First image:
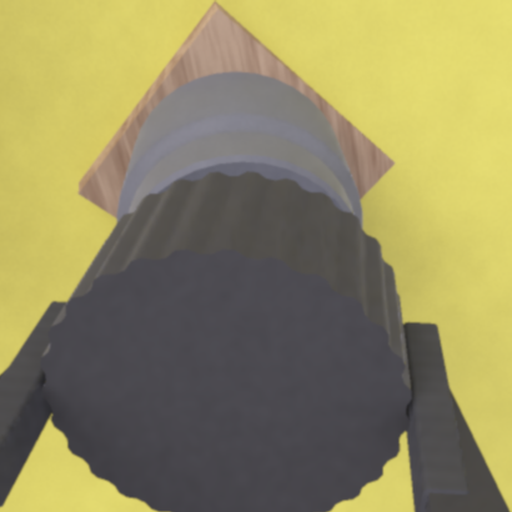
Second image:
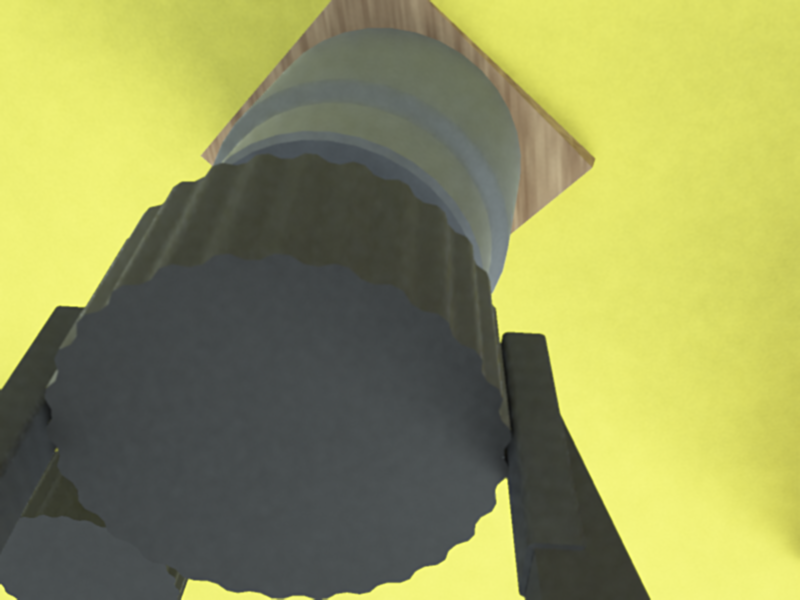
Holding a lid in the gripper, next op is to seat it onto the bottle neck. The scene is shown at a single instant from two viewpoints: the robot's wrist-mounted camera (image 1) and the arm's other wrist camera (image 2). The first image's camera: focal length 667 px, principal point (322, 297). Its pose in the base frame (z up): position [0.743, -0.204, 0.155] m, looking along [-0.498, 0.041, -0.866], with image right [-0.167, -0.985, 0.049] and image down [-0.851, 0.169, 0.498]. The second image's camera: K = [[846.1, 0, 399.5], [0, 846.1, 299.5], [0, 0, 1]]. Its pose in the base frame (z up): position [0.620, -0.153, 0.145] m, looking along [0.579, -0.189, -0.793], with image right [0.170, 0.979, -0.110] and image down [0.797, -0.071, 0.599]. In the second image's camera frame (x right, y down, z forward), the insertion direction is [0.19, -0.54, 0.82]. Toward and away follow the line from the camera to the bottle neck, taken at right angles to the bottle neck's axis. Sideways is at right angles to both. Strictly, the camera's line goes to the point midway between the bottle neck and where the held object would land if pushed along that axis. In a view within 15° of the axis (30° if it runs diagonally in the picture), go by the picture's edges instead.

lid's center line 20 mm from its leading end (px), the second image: (283, 432)
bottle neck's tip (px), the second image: (330, 278)
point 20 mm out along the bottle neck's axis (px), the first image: (248, 337)
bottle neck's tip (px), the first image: (245, 272)
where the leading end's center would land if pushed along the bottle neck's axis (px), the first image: (245, 272)
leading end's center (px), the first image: (247, 313)
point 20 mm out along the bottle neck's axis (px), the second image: (290, 359)
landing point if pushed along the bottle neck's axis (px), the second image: (330, 278)
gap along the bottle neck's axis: 13.4 mm
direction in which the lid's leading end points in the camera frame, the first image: [0.03, -0.55, 0.83]
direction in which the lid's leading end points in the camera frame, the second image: [0.03, -0.55, 0.83]
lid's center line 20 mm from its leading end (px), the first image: (230, 393)

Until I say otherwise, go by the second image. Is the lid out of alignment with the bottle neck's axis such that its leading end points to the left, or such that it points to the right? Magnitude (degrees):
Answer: left, 8°
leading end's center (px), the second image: (305, 330)
